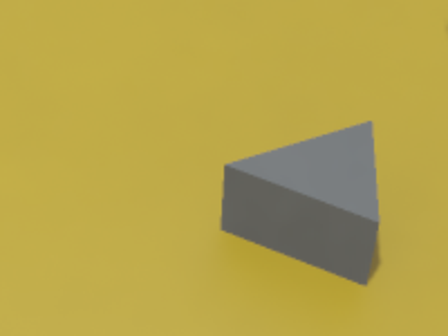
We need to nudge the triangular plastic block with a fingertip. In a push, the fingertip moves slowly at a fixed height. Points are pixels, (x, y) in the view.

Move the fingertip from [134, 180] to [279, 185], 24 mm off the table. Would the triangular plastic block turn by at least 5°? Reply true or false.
false
